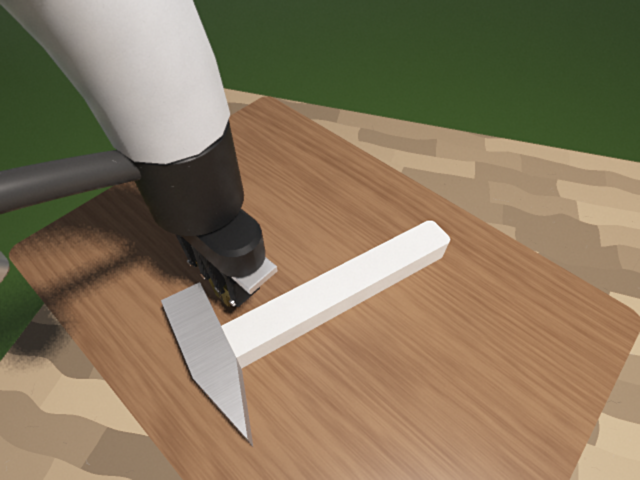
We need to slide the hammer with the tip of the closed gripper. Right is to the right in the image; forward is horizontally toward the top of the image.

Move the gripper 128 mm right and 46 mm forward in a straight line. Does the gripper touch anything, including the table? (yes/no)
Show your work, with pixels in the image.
Path of the gripper's tip: (230, 293) to (396, 243)
Height above the table: 8 mm to 8 mm
After 85 mm, a finger hits the hammer at (340, 265).
Answer: yes
